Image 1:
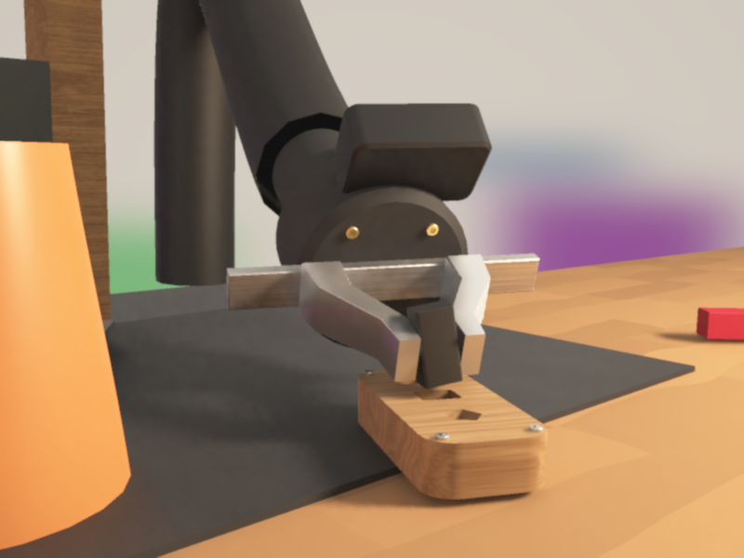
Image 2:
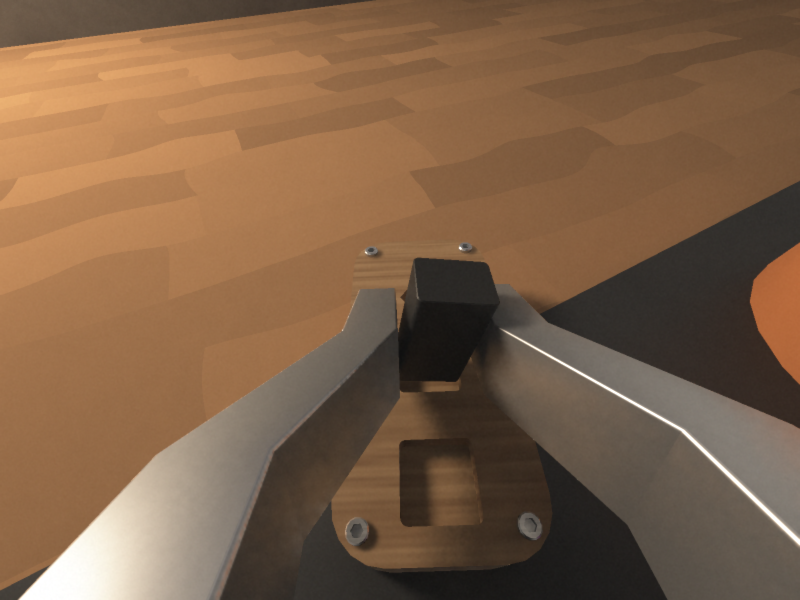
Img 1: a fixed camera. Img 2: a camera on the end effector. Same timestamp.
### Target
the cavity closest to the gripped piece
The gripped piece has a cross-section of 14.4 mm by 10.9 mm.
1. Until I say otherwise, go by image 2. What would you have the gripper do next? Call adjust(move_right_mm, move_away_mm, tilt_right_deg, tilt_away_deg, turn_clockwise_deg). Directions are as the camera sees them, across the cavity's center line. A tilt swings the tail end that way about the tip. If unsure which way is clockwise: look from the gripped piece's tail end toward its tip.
adjust(0.7, 0.3, -9, -1, 1)

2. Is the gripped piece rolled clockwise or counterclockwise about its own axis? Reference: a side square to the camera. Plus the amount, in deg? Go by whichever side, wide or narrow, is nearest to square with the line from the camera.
counterclockwise, 22°
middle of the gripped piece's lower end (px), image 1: [439, 381]
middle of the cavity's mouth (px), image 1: [437, 394]
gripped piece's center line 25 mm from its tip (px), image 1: [430, 314]
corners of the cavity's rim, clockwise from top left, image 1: [412, 392], [450, 389], [463, 398], [423, 400]
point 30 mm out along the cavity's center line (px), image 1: [439, 313]
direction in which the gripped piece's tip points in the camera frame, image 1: [0.14, 0.97, 0.18]
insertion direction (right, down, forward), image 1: [-0.02, 0.99, 0.14]
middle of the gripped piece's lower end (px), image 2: [426, 360]
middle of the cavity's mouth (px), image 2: [428, 370]
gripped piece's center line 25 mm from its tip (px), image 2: [451, 290]
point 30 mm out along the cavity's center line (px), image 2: [433, 288]
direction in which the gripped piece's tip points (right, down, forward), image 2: [-0.13, 0.65, 0.75]
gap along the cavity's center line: 5 mm
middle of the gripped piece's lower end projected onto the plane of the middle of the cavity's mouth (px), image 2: [425, 371]
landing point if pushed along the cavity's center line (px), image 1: [439, 394]

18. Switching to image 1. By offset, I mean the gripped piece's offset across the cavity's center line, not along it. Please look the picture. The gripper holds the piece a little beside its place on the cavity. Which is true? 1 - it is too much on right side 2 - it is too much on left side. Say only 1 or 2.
1

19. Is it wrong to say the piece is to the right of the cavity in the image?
No
